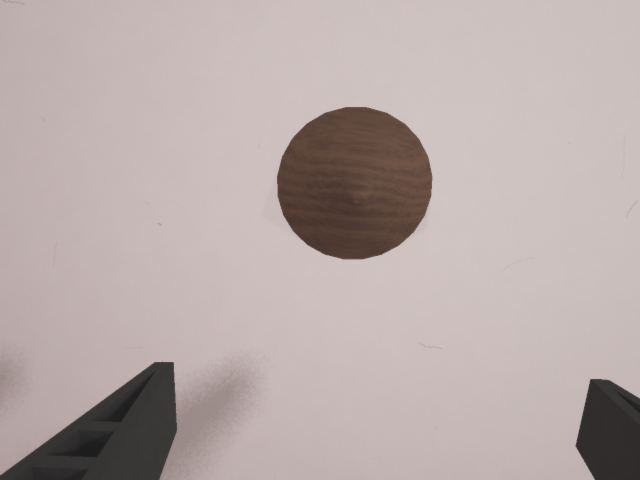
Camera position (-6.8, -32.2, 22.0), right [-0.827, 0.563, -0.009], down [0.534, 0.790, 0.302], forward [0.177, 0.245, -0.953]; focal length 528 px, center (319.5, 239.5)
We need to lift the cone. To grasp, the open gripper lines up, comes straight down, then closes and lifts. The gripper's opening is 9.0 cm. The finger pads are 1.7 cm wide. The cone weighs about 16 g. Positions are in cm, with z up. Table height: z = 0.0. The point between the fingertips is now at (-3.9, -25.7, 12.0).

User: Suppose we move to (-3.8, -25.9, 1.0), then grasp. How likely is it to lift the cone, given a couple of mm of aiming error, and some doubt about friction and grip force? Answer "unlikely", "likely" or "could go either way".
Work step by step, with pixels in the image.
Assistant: Open fingertips: (240, 240) and (454, 249)
Their height above the table: 1.0 cm
Way in: clear.
The fingers overlap it by 0.3 cm from their tips.
They meet a corner or a slope.
That's too steep for friction to hold.
Answer: unlikely
